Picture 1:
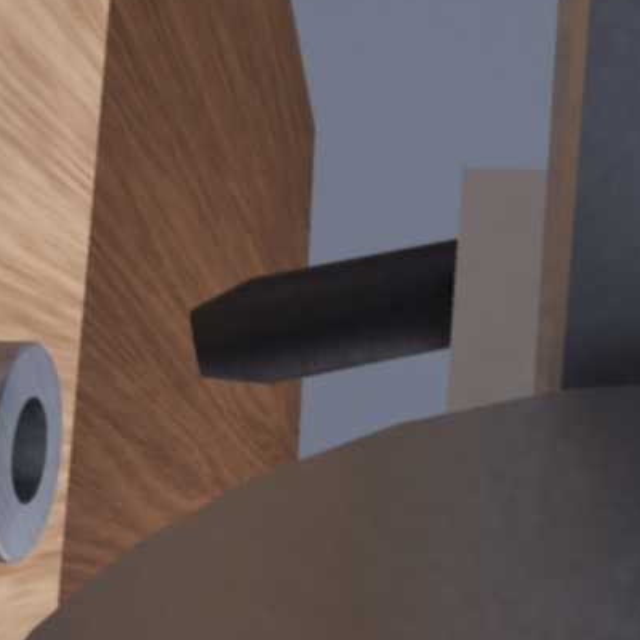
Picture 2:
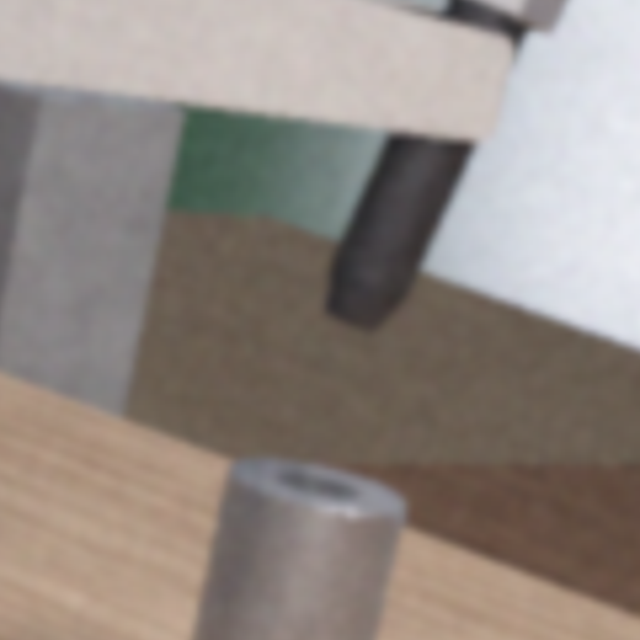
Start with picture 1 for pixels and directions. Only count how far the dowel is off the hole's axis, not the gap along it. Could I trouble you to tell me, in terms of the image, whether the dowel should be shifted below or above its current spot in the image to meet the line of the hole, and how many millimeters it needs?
Below, 13.1 mm
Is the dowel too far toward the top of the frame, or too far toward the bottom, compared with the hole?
Too far toward the top
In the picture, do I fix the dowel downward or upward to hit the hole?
Fix it downward in the picture.
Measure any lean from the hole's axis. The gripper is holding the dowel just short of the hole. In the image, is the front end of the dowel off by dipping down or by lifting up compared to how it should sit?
down
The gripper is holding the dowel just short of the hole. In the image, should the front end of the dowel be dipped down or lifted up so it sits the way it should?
up
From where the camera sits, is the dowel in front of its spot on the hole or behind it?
in front
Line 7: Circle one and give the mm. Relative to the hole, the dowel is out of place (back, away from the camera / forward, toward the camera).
Forward, toward the camera, 8.9 mm
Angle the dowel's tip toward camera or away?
away
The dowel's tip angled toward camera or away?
toward
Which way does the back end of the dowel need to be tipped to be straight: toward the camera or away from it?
The back end needs to be tipped toward the camera.
